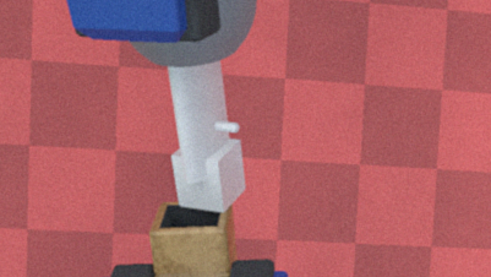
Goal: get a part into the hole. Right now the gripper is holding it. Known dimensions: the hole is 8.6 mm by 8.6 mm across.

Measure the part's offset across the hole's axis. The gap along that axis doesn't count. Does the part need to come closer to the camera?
Yes.
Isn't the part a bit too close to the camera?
No
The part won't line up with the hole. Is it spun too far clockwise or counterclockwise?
It's spun 22° too far clockwise.
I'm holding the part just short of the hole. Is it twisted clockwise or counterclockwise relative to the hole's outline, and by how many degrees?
Clockwise, 22 degrees.
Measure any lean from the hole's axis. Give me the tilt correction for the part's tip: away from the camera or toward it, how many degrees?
Toward the camera, 5°
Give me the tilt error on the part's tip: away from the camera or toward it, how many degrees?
Away from the camera, 5°
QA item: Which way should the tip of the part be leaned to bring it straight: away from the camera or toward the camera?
The tip should be leaned 5° toward the camera.
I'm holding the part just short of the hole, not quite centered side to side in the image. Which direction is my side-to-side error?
Rightward.
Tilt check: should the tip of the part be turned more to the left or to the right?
left
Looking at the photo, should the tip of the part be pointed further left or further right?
It should be pointed further left.
